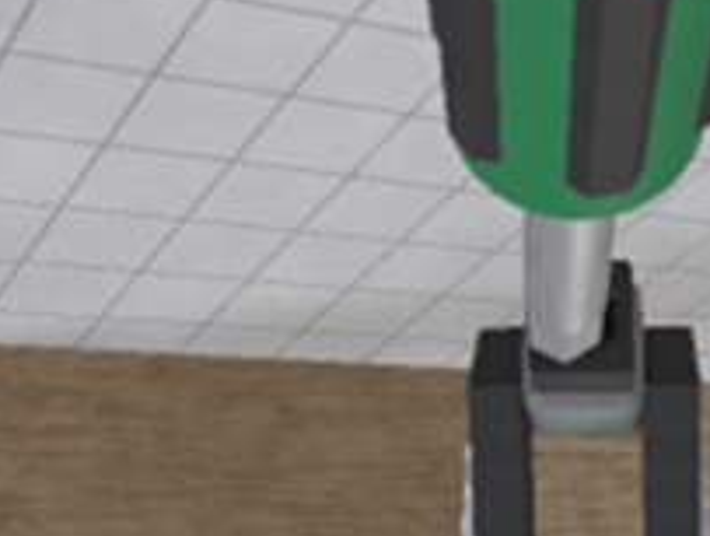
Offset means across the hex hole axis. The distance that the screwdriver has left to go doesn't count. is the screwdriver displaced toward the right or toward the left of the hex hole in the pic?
toward the left
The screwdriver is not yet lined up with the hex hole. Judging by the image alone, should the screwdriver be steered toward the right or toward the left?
Toward the right
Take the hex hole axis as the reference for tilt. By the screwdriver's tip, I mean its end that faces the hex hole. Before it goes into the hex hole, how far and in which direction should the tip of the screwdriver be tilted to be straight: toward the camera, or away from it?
4° away from the camera
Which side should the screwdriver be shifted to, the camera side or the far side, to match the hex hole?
The far side, 4.2 mm.
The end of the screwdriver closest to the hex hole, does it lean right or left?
It leans left.
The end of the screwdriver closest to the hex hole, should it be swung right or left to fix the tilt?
It should be swung right.
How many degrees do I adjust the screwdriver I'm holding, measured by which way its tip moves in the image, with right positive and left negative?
4°
